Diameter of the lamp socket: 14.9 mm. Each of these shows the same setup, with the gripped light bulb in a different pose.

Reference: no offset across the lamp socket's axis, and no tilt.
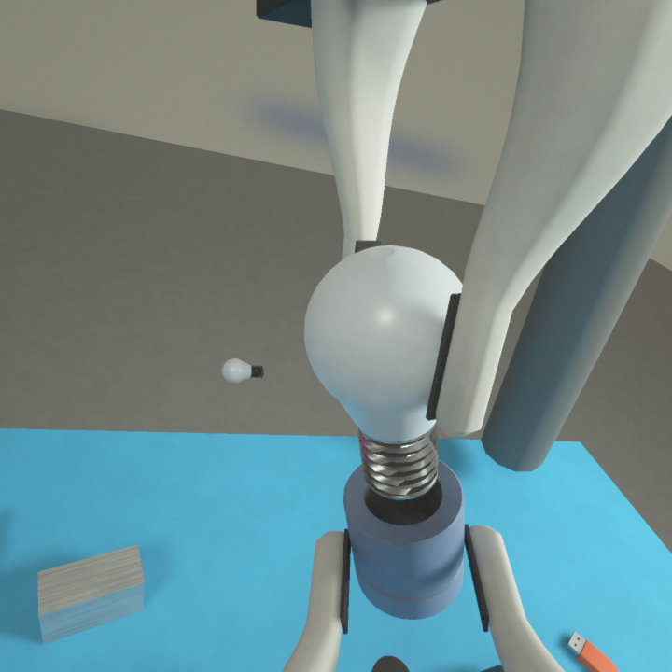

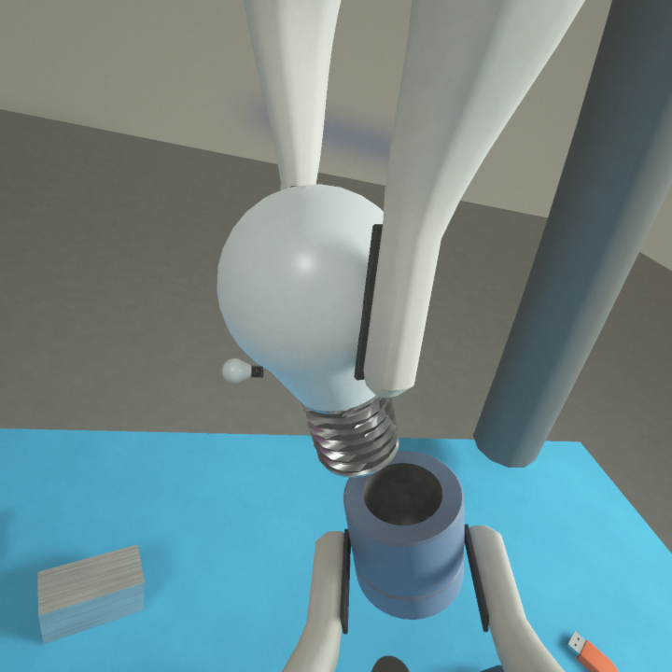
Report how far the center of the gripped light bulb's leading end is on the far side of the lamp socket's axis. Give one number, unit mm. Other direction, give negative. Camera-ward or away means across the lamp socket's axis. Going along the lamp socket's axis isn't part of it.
-4
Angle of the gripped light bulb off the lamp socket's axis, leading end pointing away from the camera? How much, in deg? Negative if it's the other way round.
+1
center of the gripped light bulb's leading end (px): x=358, y=447

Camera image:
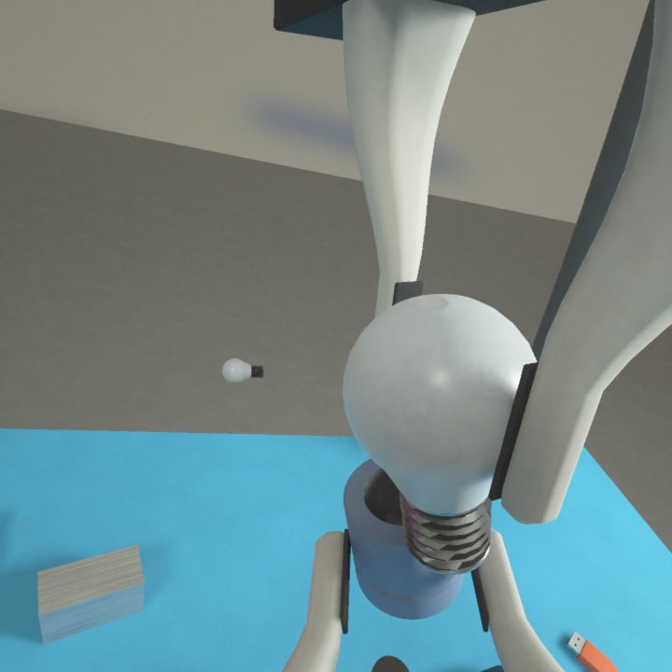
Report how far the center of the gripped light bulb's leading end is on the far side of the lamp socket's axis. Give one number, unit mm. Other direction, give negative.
-11
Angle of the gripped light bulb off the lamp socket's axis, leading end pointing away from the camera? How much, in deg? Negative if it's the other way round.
-2
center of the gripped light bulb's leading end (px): x=447, y=538

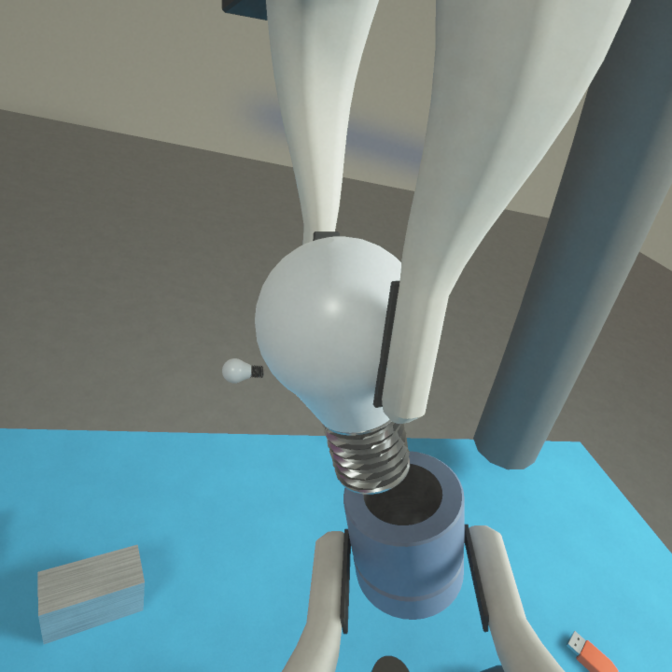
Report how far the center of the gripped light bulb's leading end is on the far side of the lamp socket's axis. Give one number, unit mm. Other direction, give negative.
0
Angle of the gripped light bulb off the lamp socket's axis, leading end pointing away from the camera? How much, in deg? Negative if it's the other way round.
-3
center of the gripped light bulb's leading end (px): x=373, y=467

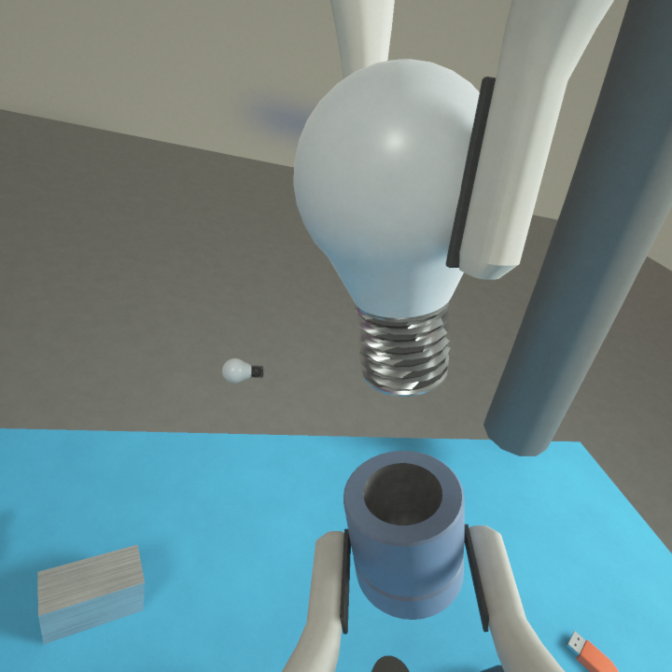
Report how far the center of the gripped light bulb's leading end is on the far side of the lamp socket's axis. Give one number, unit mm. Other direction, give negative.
0
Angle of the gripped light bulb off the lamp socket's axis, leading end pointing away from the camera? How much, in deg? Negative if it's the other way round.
+3
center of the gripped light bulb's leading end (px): x=404, y=370

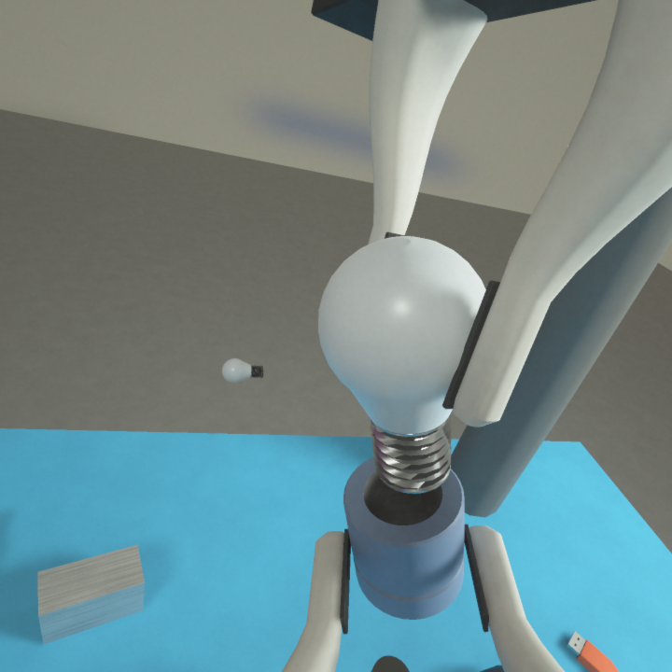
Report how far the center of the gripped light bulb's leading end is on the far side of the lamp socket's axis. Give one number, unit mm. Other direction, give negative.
0
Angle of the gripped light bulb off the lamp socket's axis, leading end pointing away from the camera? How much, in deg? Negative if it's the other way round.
0
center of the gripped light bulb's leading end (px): x=412, y=465
